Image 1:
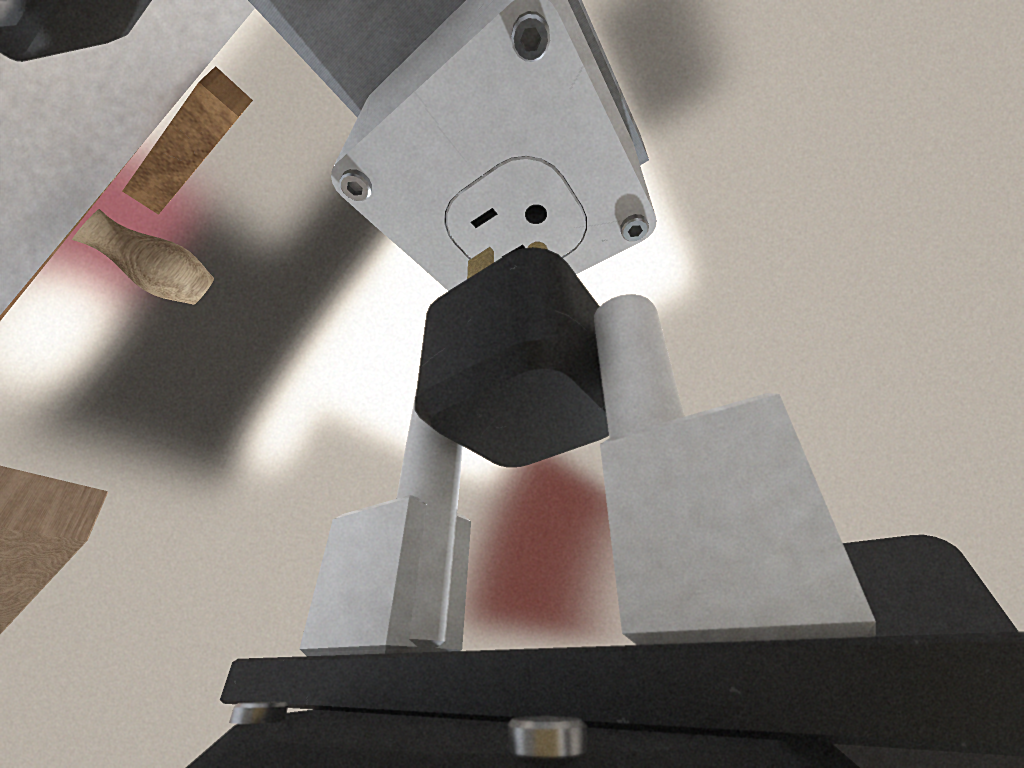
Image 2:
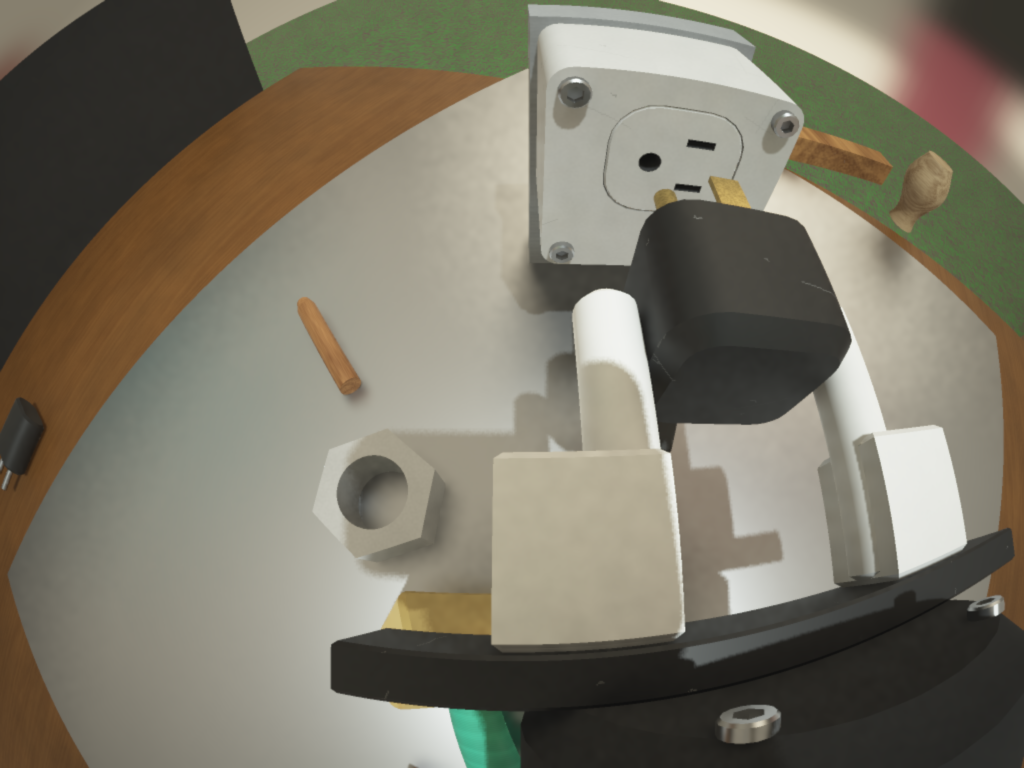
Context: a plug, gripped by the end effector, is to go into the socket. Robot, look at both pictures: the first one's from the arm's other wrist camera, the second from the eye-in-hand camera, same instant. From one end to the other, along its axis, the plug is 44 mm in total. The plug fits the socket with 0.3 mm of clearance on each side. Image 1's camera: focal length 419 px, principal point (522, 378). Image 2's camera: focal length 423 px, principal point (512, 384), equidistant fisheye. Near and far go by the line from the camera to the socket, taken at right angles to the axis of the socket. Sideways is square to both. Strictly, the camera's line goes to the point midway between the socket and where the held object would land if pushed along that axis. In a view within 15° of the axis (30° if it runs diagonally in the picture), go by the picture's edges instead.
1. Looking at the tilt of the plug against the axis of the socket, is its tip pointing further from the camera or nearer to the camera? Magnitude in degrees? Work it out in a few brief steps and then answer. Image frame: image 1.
If it were straight, the plug would be seen about 39° from end-on
It's seen about 37° from end-on
Its rear end leans 39 - 37 = 2° nearer to the camera, so its tip points further from the camera
Answer: Further, 2 degrees
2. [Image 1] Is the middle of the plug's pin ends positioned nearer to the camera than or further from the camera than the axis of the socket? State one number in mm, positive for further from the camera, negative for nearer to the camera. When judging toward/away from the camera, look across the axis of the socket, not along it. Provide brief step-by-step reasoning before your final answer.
Image 1: tip at (515, 262), socket at (516, 226)
Image 2: tip at (691, 199), socket at (674, 164)
Let g be the gap along the axis, d the offset away from image 1's camera, and s the offset to the right in image 1
s ≈ 0.0 mm
In image 1 it looks 7.8 mm out along the axis: 0.57 g + 0.82 d = 7.8
In image 2 it looks 8.0 mm out along the axis: 0.61 g - 0.26 d - 0.75 s = 8.0
Solving: g = 13.2 mm, d = 0.3 mm
Answer: 0.3
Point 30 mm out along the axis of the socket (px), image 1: (514, 314)
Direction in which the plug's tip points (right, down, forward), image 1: [-0.05, -0.79, 0.61]
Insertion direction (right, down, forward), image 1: [0.00, -0.82, 0.58]
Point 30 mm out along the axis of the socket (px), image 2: (714, 258)
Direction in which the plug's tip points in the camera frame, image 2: [0.06, -0.89, 0.45]
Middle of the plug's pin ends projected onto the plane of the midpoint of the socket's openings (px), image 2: (674, 164)
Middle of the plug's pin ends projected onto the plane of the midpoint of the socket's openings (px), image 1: (516, 227)
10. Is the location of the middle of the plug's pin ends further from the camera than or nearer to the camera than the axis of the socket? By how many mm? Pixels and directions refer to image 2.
Nearer, 0.1 mm
